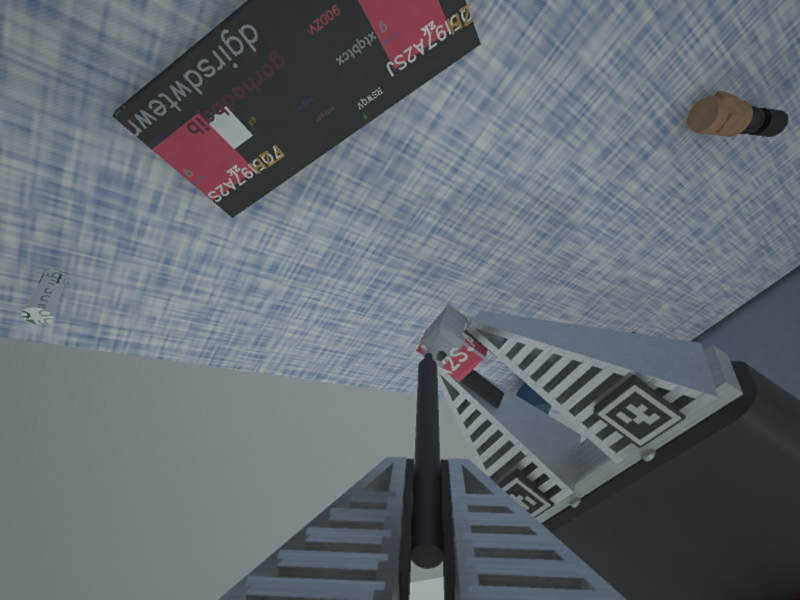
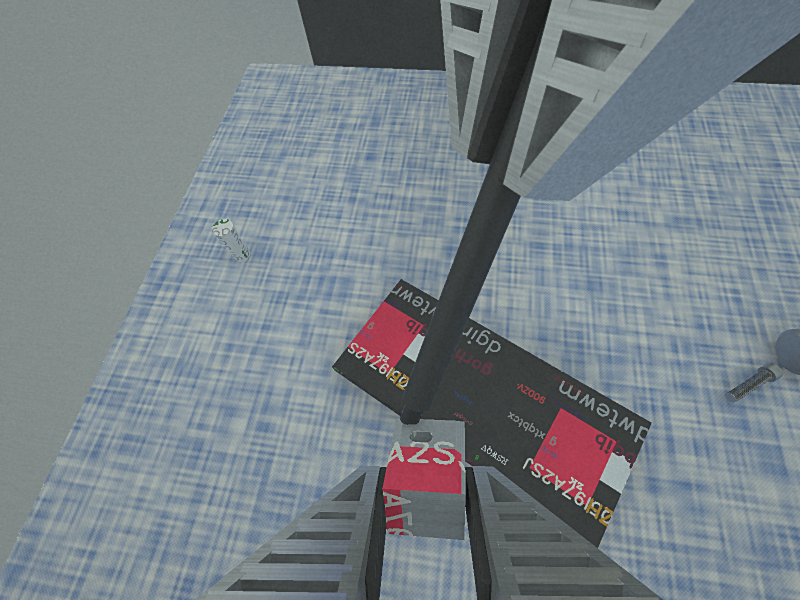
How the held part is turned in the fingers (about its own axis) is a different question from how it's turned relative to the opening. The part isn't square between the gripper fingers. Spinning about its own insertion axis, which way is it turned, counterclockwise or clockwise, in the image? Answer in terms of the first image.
clockwise
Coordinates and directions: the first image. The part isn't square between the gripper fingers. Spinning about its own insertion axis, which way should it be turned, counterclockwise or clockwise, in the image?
counterclockwise
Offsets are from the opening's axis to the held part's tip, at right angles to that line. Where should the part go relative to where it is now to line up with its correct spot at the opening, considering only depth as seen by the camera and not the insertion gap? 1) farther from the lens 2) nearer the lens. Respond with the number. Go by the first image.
2
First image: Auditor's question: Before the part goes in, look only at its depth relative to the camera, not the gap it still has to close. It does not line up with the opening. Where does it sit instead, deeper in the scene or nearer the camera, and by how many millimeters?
Deeper in the scene, 1.8 mm
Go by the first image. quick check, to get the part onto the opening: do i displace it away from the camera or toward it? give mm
toward the camera, 1.8 mm
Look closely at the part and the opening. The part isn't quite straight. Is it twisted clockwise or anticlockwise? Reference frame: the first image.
anticlockwise
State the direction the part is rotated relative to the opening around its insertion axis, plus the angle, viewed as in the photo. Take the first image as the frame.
counterclockwise, 20°
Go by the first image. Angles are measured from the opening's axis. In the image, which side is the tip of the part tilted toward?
Left
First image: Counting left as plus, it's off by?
4.0 mm
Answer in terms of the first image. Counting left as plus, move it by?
-4.0 mm
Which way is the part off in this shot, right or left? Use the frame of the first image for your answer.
It's off to the left.
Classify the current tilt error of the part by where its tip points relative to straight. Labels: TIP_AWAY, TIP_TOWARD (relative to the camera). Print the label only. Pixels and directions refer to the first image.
TIP_AWAY
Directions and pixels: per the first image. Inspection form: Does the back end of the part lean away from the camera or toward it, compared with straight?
The back end leans 16° toward the camera.
